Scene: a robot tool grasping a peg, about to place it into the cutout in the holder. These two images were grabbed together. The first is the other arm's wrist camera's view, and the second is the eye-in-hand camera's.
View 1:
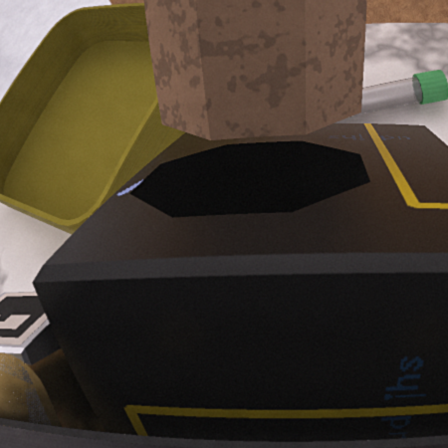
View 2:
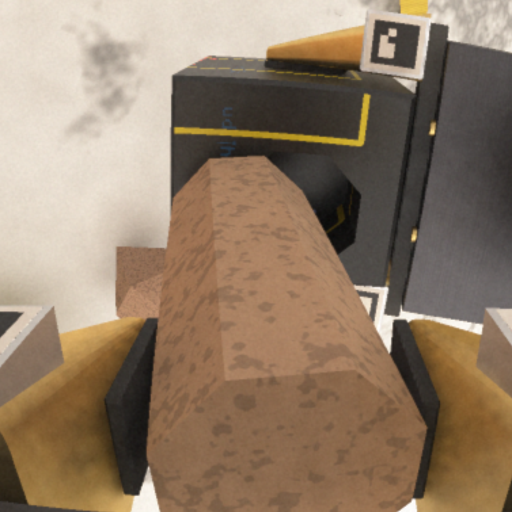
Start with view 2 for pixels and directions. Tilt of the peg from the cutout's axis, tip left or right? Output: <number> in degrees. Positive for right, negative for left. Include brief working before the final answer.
Tip at [238, 218]
50 mm back along its center line: [257, 316]
If it were straight, that would be at [212, 319]
The difference has a component of 44.4 px right
At about 5.64 px/mm, that's 44.4 / 5.64 = 7.9 mm
Its back end leans asin(7.9 / 50) = 9° that way, so its tip points left
So: -9
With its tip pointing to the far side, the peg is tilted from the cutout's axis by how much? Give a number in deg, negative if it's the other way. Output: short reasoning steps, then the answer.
Tip at [238, 218]
50 mm back along its center line: [257, 316]
If it were straight, that would be at [212, 319]
The difference has a component of 7.6 px to the near side
At about 4.8 px/mm, that's 7.6 / 4.8 = 1.6 mm
Its back end leans asin(1.6 / 50) = 2° that way, so its tip points to the far side
So: 2
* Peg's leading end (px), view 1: [261, 102]
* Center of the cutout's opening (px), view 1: [251, 169]
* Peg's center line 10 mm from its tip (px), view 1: [258, 48]
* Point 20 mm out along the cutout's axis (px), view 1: [241, 33]
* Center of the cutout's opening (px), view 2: [296, 213]
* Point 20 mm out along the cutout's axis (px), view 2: [295, 243]
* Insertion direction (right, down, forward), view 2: [0.01, -0.52, 0.85]
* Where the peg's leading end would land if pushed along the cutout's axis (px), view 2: [241, 208]
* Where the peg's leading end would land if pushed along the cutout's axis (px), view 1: [264, 144]
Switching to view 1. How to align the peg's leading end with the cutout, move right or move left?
Left
